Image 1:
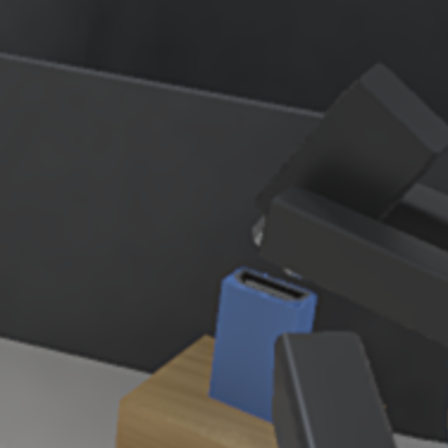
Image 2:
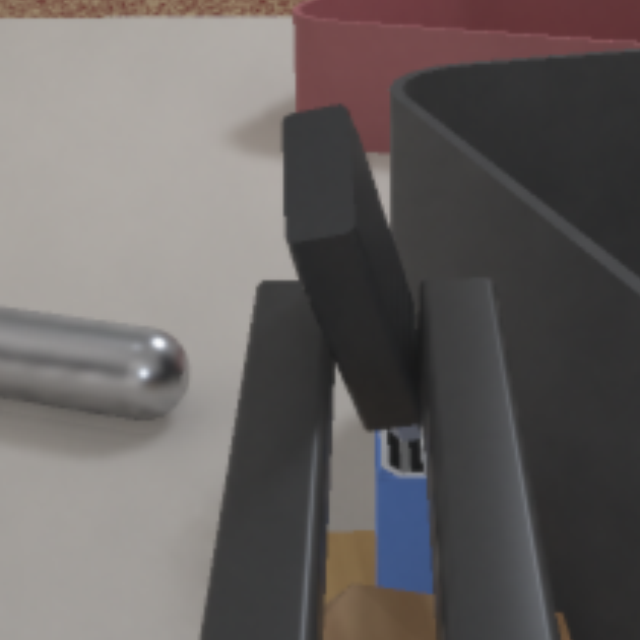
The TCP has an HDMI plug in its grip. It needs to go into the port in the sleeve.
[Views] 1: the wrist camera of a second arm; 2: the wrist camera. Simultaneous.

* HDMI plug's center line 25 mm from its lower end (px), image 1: [338, 185]
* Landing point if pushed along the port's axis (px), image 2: [402, 449]
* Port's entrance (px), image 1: [269, 286]
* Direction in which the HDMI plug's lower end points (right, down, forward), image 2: [0.21, 0.63, 0.75]
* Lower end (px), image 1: [277, 252]
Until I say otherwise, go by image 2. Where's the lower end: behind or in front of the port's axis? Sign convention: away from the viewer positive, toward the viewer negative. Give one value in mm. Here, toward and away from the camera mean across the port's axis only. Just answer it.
-0.8
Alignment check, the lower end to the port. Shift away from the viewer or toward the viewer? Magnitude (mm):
0.8 mm away
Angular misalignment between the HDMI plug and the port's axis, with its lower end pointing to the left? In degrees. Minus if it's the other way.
-11
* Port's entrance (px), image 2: [404, 447]
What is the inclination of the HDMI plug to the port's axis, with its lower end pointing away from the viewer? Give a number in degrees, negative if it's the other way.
32
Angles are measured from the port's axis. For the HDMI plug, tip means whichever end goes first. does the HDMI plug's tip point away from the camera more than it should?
yes
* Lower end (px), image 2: [402, 397]
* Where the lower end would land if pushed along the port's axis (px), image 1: [272, 288]
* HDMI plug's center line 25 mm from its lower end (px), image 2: [364, 297]
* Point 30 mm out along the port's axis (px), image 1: [288, 152]
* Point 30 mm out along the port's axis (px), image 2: [403, 250]
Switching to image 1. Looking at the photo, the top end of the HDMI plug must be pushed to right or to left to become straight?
left
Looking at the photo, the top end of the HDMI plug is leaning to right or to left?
right
